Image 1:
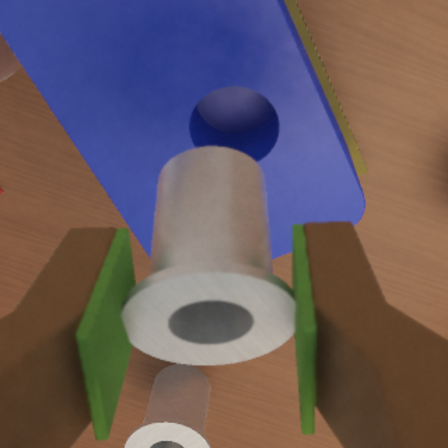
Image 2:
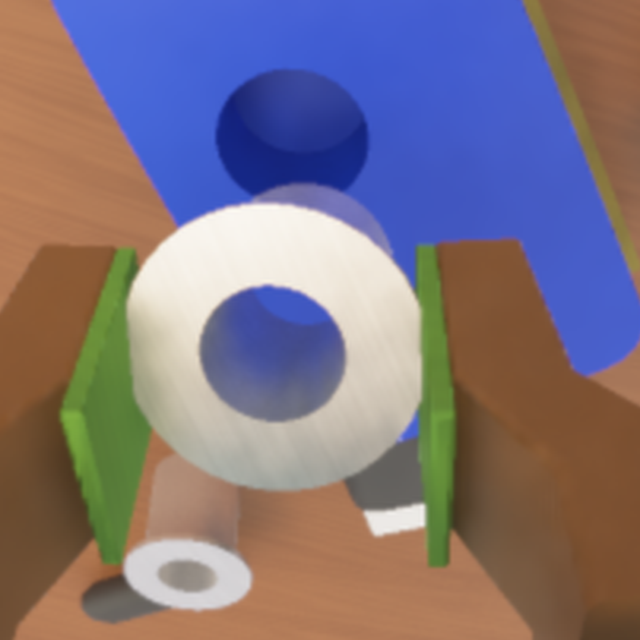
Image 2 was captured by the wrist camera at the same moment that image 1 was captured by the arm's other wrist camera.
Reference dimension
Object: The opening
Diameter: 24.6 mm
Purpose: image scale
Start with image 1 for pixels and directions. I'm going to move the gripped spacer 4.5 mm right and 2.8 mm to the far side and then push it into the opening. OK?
No. Swing the gripped spacer's tail end 3 degrees left and 16 degrees to the near side, pivoting on its leading end. Then make that move, and push it straight in.
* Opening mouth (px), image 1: (234, 128)
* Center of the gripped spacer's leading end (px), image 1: (212, 184)
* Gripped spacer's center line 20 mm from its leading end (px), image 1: (211, 262)
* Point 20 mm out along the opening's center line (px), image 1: (233, 164)
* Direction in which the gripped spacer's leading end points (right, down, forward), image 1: [-0.06, -0.66, 0.75]
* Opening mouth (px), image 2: (292, 140)
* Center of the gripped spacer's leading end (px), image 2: (305, 270)
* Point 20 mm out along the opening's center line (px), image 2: (281, 199)
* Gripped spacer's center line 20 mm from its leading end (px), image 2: (286, 317)
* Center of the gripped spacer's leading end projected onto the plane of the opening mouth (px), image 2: (319, 158)
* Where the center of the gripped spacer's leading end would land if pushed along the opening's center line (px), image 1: (218, 117)
